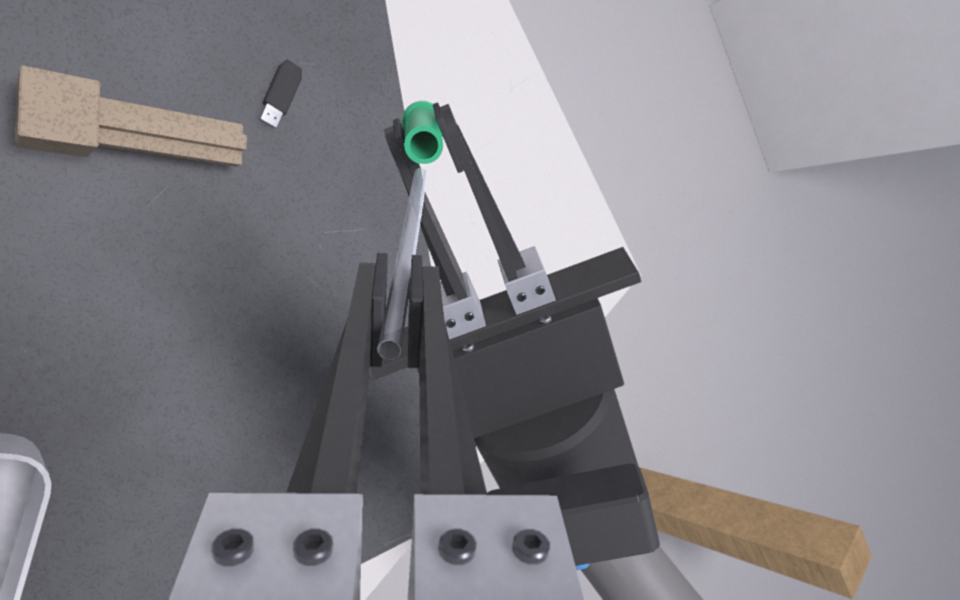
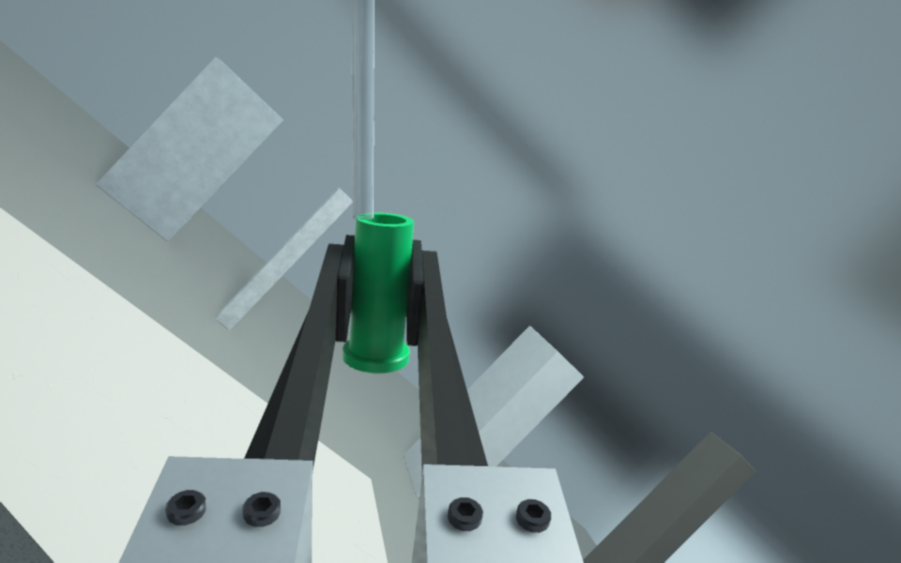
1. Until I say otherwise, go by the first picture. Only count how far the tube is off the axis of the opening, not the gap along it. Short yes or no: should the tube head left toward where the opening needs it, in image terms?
No

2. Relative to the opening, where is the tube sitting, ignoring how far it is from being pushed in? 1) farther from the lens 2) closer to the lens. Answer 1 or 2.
1

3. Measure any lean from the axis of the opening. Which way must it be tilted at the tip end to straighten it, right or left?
left
